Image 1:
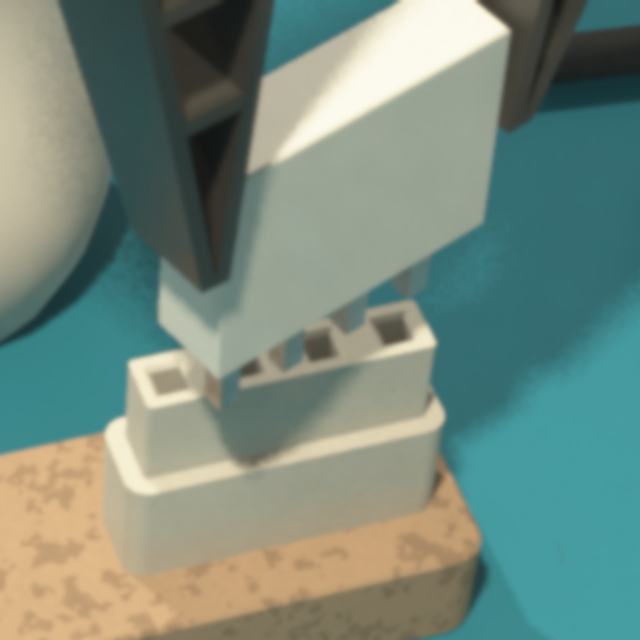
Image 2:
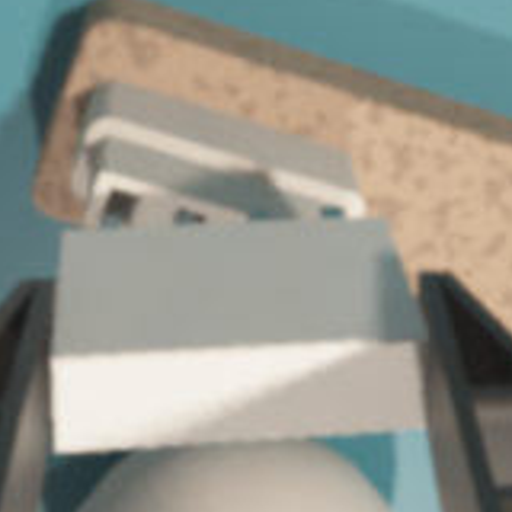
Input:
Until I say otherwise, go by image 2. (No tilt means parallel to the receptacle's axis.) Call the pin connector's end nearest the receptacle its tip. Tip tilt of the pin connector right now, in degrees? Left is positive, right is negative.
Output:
+2.0°

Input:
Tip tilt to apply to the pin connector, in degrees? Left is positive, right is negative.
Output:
-2.0°

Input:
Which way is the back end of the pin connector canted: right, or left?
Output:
It's canted right.

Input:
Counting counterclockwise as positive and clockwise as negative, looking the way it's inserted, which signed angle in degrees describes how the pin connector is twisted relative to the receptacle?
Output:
20.0°

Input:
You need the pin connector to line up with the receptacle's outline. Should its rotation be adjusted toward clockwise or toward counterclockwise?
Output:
It should be adjusted toward clockwise.

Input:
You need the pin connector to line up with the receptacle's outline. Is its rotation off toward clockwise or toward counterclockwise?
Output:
It's off toward counterclockwise.

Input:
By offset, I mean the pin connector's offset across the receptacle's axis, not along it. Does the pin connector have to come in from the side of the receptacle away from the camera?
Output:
No

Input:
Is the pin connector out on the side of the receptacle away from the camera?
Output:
No

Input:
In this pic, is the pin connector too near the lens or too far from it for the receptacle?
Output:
Too near
